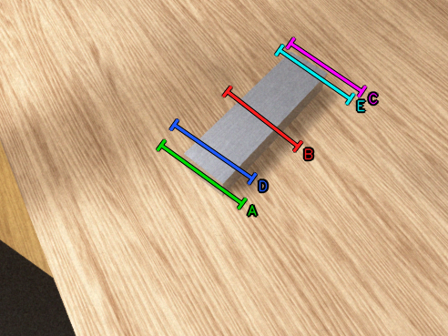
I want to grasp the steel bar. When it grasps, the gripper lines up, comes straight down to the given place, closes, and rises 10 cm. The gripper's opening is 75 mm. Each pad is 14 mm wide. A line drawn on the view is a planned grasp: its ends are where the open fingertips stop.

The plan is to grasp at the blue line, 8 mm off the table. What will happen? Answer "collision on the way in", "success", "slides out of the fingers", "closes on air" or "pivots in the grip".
pivots in the grip
